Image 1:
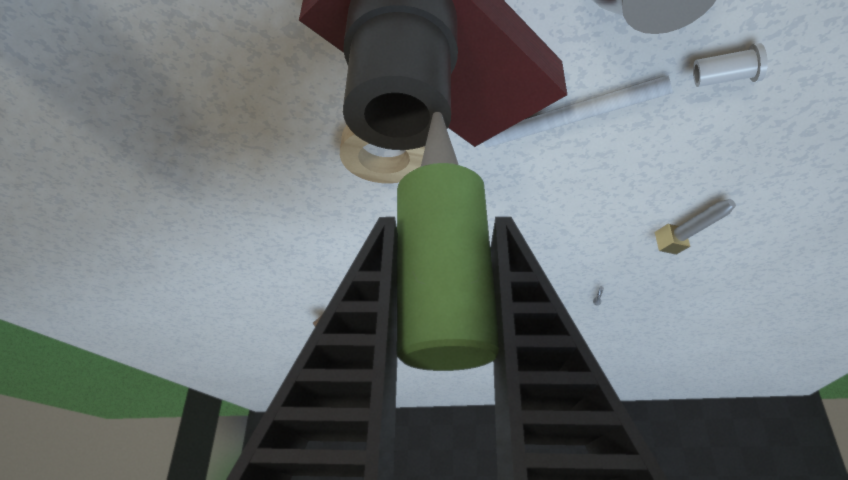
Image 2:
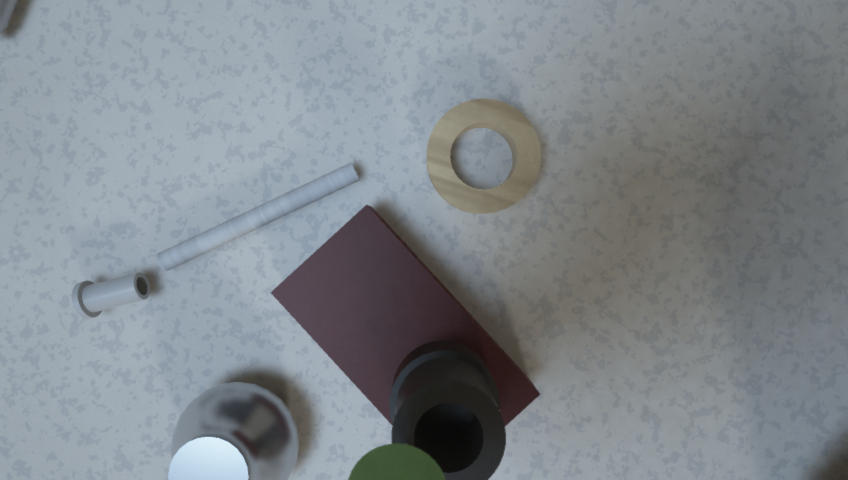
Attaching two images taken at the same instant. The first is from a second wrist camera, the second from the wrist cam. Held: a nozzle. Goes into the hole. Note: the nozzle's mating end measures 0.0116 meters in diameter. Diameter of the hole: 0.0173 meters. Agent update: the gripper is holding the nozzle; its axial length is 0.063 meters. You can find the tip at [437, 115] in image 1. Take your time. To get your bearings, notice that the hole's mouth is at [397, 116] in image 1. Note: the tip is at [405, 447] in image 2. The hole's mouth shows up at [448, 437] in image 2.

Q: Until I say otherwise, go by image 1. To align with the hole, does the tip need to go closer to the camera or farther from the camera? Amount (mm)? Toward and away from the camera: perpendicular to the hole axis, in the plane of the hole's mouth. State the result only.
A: 2.6 mm farther

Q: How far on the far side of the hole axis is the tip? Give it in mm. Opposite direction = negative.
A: -2.6

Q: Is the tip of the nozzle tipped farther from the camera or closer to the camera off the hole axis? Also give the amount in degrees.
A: 0°

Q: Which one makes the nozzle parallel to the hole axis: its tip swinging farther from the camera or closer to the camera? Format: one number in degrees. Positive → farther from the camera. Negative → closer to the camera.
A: 0

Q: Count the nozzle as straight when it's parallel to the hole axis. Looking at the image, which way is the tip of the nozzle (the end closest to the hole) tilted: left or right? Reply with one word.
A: left

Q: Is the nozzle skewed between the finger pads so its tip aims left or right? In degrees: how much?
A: 2° left

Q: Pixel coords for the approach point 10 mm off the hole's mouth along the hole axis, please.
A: [395, 146]

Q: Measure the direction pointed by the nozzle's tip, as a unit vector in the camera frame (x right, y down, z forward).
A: [-0.02, -0.87, 0.49]

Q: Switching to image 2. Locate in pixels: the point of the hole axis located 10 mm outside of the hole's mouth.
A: [450, 455]

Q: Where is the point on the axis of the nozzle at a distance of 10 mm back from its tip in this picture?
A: [402, 466]

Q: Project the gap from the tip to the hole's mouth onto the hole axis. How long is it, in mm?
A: 1.4 mm

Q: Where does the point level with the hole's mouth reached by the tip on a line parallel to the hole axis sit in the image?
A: [405, 445]

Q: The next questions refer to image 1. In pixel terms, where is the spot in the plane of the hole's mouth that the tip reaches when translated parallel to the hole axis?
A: [437, 110]

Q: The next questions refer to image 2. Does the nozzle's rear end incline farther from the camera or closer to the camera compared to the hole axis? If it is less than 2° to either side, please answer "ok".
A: ok
